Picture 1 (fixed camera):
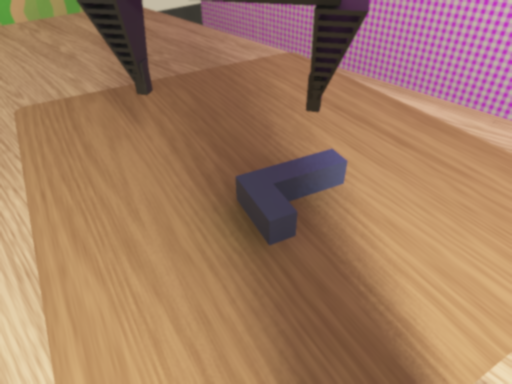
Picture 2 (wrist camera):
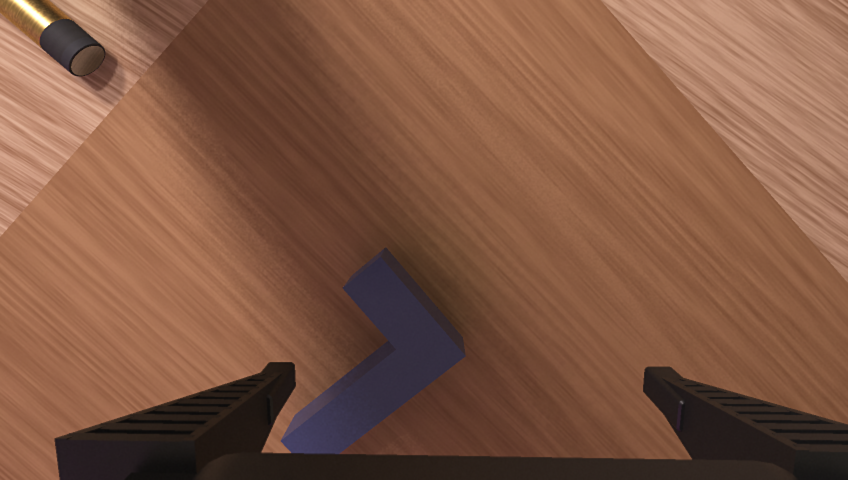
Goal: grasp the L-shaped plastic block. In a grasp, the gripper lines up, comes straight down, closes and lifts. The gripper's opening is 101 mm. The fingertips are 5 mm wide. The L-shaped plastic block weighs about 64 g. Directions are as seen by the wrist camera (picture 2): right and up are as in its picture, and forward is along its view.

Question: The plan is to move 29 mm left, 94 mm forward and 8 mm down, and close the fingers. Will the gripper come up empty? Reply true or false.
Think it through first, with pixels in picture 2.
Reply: Open fingertips: [286, 339] and [495, 341]
Their height above the table: 10 mm
Way in: clear.
The fingers overlap it by 15 mm from their tips.
Width at the pads: 36 mm
Once gripped, the pads press on it about 20° from head-on.
Weight: about 64 g
Center of mass: [379, 362], 23 mm horizontally from the middle of where it's gripped
The pads can hold that.
Answer: false

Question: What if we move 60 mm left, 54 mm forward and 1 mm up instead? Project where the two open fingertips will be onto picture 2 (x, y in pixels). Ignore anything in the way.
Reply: [181, 335] and [431, 338]

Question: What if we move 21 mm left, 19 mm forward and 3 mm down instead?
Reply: [249, 369] and [554, 372]

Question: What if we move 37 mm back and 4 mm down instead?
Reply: [251, 440] and [720, 447]

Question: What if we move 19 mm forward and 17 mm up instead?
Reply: [310, 308] and [617, 311]
